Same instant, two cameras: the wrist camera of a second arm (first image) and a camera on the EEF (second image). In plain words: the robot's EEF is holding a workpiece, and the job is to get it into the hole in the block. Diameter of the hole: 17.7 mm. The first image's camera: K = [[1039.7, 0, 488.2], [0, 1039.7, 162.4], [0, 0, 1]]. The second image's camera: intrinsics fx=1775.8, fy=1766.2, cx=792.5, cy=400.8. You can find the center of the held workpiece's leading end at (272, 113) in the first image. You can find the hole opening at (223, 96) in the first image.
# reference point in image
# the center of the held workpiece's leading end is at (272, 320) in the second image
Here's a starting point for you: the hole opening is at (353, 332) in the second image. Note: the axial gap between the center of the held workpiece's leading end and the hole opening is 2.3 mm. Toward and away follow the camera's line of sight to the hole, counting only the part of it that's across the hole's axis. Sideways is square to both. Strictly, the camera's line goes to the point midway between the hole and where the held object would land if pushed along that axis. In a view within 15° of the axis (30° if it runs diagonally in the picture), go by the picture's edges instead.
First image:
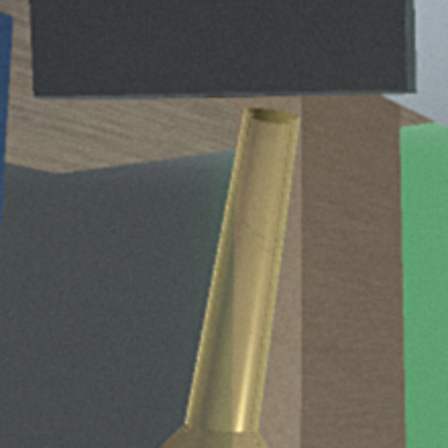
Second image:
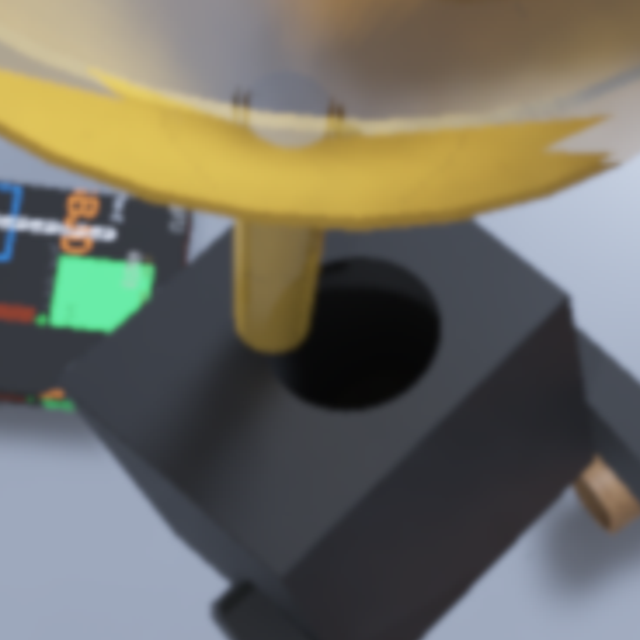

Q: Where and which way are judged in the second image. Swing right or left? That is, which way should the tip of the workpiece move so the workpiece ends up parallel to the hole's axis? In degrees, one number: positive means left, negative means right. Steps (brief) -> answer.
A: Tip at (272, 320)
50 mm back along its center line: (295, 30)
If it were straight, that would be at (120, 11)
The difference has a component of 151.8 px right
At about 13.85 px/mm, that's 151.8 / 13.85 = 11.0 mm
Its tail end leans asin(11.0 / 50) = 13° that way, so its tip points left
Final answer: -13
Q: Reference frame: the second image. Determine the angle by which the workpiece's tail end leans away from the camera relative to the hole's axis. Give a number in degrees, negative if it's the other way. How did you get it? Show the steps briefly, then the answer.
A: Tip at (272, 320)
50 mm back along its center line: (295, 30)
If it were straight, that would be at (120, 11)
The difference has a component of 63.9 px closer to the camera
At about 10.98 px/mm, that's 63.9 / 10.98 = 5.8 mm
Its tail end leans asin(5.8 / 50) = 7° that way, so its tip points farther from the camera
Final answer: -7
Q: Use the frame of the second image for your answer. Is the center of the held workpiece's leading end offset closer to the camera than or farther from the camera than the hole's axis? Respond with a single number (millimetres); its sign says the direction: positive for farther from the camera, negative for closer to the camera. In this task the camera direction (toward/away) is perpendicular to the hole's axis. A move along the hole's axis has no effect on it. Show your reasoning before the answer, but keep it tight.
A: The second image: tip at (272, 320), hole at (353, 332)
The first image: tip at (272, 113), hole at (223, 96)
Let g be the gap along the axis, d the offset away from the second image's camera, and s the offset to the right in the second image
s ≈ -6.7 mm
In the second image it looks 3.9 mm out along the axis: 0.48 g + 0.88 d + 0.03 s = 3.9
In the first image it looks 2.3 mm out along the axis: 1.0 g + 0.01 d = 2.3
Solving: g = 2.3 mm, d = 3.4 mm
Final answer: 3.4
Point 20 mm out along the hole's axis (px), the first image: (229, 259)
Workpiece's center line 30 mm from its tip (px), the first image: (234, 350)
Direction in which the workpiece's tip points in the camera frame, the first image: [0.13, -0.98, 0.14]
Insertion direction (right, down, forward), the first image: [-0.02, -1.00, -0.06]
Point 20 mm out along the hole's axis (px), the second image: (313, 233)
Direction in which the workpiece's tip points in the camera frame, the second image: [-0.29, 0.39, 0.87]
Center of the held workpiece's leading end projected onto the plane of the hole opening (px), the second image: (277, 330)
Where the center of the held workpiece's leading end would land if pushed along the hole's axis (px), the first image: (271, 96)
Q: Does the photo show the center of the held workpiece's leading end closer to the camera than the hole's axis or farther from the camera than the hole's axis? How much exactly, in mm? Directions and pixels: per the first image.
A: Farther, 4.9 mm
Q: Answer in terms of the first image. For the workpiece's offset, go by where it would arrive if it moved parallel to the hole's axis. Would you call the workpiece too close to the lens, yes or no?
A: No
